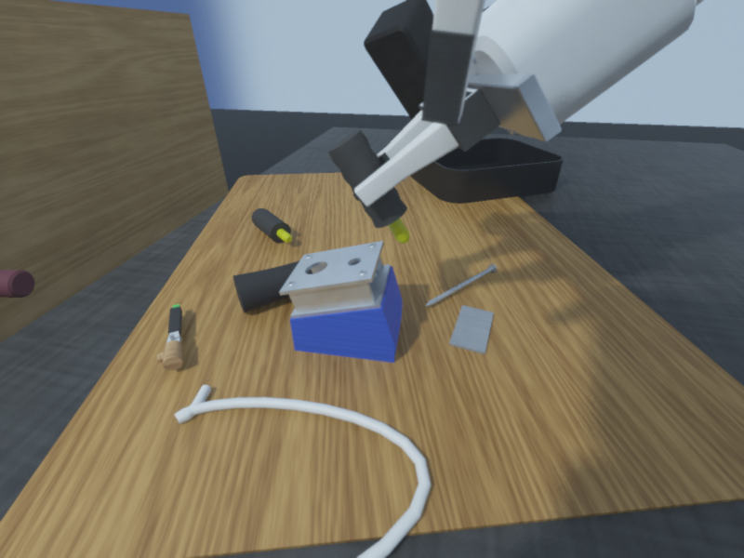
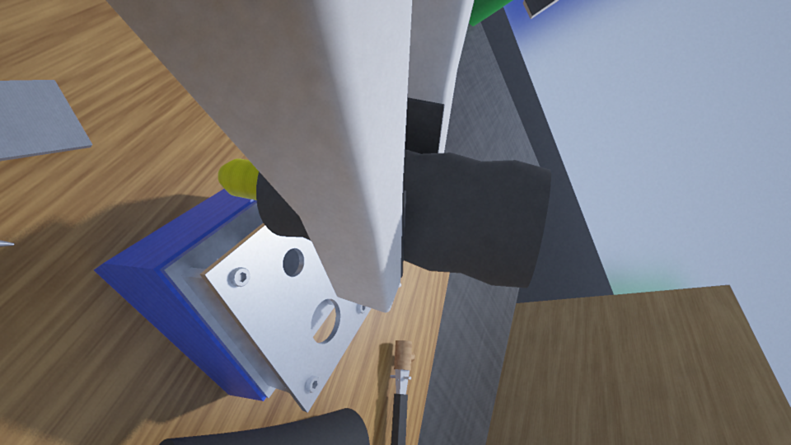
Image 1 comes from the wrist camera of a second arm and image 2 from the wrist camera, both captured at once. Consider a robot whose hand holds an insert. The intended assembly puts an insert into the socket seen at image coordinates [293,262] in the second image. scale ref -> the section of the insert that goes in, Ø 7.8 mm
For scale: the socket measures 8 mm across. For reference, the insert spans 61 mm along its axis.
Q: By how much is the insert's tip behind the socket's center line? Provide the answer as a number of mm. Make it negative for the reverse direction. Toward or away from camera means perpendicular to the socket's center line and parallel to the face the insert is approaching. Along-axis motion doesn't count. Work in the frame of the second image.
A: -21.8

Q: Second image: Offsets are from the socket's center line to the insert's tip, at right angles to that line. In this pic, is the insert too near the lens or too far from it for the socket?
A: Too near

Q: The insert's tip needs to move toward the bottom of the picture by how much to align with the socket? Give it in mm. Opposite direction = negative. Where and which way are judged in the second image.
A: 20.6

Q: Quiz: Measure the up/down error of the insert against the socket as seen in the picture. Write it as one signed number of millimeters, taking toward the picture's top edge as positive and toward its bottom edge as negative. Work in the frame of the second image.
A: +20.6 mm

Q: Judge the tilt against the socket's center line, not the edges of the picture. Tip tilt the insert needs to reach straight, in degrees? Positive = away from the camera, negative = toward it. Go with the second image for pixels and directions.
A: +11°

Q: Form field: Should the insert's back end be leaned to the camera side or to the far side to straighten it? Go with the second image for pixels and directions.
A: The back end should be leaned 11° to the camera side.
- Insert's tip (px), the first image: (405, 240)
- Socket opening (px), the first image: (354, 261)
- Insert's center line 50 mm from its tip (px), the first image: (355, 160)
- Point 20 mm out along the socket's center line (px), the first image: (343, 229)
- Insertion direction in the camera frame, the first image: [0.27, 0.84, 0.48]
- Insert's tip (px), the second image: (227, 175)
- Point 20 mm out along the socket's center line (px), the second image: (353, 266)
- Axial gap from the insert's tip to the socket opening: 4.1 mm
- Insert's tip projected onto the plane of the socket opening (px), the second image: (216, 177)
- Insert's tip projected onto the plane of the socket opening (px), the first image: (407, 247)
